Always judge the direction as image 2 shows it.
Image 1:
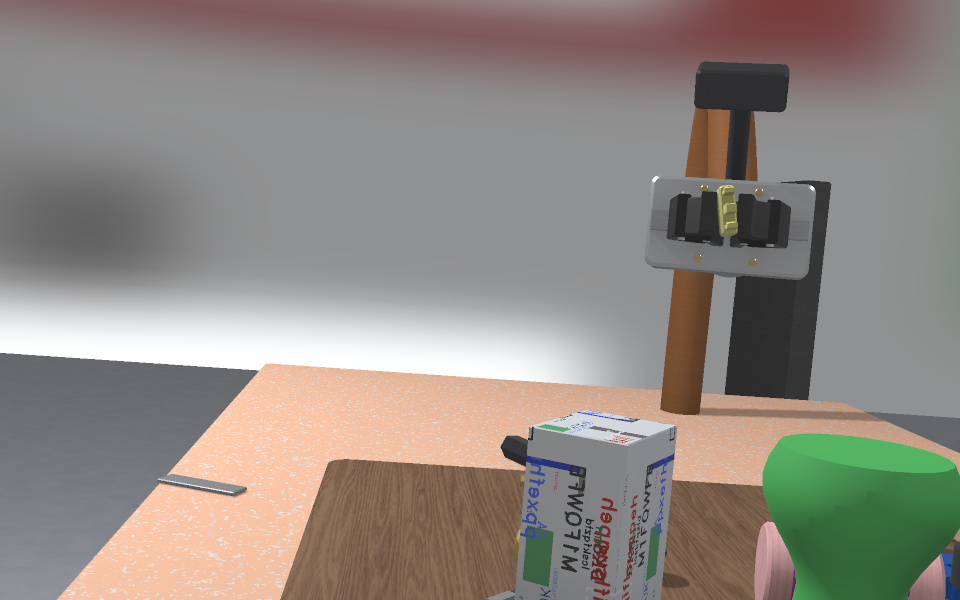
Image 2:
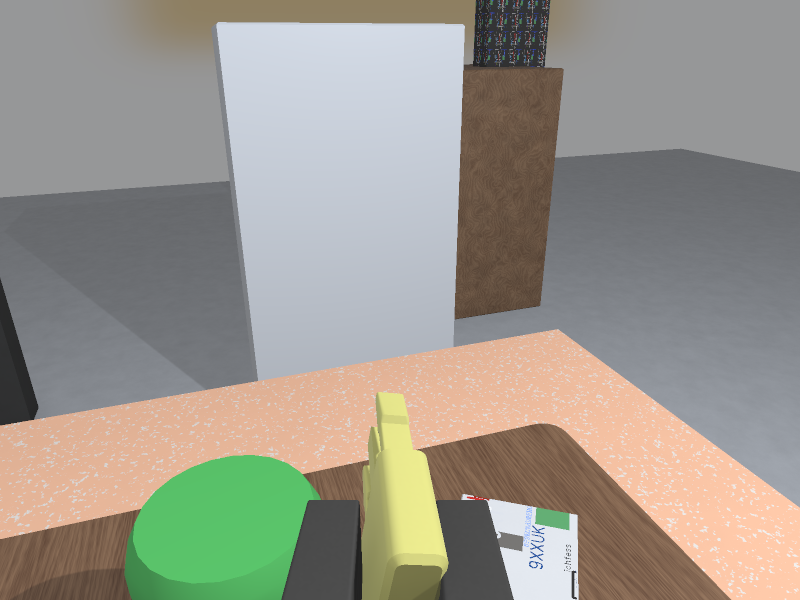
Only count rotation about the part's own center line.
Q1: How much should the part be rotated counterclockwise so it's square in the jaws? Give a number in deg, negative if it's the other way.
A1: 9
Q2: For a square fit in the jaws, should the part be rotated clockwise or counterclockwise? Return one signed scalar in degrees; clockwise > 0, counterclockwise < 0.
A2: -9
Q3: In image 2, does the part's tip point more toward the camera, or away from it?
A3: Away
